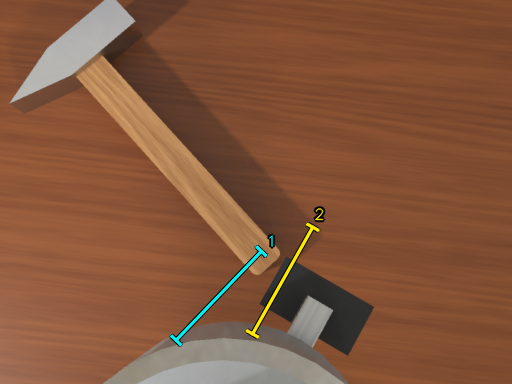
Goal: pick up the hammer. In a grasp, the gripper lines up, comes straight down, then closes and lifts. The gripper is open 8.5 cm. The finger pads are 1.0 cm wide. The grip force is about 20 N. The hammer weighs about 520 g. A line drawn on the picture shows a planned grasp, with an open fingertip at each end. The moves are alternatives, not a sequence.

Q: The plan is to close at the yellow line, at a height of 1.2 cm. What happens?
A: The fingers miss it, and close on air.

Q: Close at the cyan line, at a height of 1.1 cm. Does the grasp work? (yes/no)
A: no
